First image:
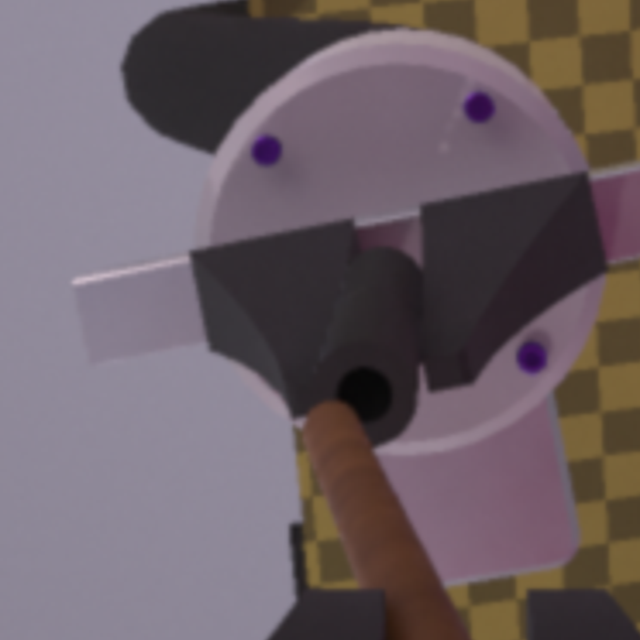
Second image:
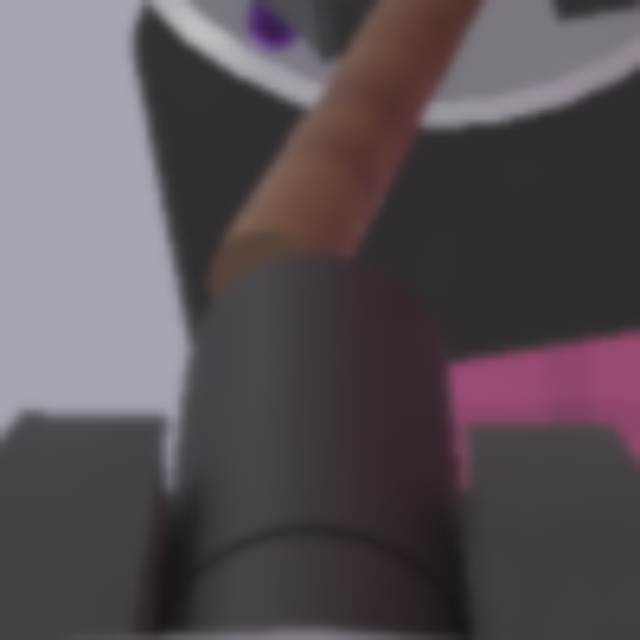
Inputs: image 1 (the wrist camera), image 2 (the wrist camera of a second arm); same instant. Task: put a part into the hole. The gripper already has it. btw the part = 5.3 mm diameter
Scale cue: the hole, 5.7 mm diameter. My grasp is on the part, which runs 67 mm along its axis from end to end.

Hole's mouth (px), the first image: (364, 395)
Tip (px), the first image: (330, 430)
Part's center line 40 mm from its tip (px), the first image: (417, 623)
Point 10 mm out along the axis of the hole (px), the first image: (358, 428)
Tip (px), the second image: (266, 288)
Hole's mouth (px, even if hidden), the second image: (317, 386)
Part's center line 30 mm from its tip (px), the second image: (399, 60)
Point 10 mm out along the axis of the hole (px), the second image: (319, 286)
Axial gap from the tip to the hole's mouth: 11.3 mm
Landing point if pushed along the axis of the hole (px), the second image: (258, 402)
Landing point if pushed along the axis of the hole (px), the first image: (339, 392)

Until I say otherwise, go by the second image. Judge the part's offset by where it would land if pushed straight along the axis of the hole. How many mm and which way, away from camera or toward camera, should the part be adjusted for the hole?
0.7 mm toward the camera.

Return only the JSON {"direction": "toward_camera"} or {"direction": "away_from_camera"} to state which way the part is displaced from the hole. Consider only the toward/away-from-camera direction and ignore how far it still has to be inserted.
{"direction": "away_from_camera"}

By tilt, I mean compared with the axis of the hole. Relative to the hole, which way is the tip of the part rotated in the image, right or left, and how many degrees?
Left, 12 degrees

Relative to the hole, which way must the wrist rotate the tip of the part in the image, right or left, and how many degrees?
Right, 12 degrees

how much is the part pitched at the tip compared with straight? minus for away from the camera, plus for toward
-2°

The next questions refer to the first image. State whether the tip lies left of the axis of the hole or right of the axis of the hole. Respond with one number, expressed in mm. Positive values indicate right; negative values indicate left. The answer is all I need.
-2.4
